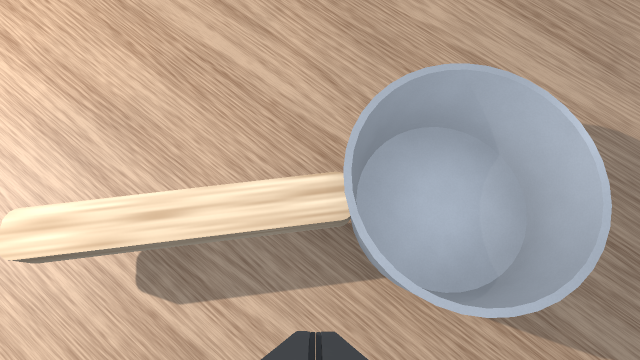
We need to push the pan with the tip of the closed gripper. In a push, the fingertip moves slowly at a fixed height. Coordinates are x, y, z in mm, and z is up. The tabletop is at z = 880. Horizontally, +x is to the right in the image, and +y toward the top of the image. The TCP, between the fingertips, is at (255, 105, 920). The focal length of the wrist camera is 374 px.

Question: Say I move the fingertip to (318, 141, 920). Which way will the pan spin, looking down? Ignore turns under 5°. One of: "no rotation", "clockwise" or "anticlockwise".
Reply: anticlockwise

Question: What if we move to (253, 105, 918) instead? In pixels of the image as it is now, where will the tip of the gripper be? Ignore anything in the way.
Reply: (310, 339)

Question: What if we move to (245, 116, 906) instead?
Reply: (294, 311)
